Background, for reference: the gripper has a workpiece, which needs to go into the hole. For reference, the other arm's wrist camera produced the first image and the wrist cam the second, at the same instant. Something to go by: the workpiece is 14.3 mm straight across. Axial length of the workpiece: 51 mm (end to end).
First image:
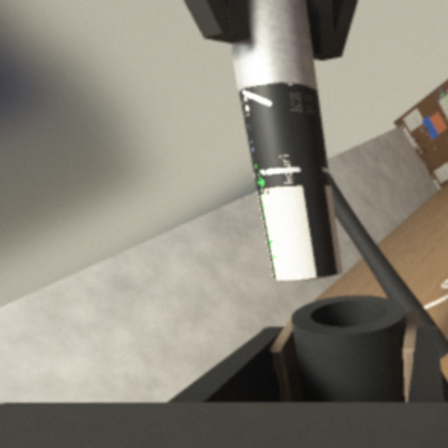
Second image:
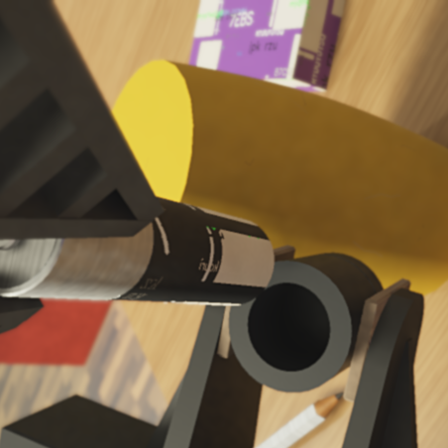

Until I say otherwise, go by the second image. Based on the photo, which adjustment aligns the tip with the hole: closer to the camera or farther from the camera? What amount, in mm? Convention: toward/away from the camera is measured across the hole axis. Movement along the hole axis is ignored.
closer, 3.8 mm
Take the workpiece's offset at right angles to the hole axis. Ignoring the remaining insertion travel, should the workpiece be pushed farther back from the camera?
No.
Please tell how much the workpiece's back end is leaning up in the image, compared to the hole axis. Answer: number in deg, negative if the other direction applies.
+8
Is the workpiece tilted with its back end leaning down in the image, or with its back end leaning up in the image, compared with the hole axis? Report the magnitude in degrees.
up, 8 degrees
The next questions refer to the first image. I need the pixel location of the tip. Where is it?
[308, 276]
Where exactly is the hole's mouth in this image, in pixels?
[349, 312]
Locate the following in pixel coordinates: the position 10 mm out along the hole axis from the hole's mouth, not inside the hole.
[344, 263]
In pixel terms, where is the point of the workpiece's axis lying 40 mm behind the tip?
[273, 56]
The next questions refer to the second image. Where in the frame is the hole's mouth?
[288, 327]
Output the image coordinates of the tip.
[235, 262]
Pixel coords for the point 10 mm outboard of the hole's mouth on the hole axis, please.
[263, 337]
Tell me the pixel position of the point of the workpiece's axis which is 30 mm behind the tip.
[125, 245]
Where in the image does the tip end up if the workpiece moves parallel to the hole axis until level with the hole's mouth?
[248, 259]
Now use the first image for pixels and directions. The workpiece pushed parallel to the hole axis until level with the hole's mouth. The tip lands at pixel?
[311, 298]
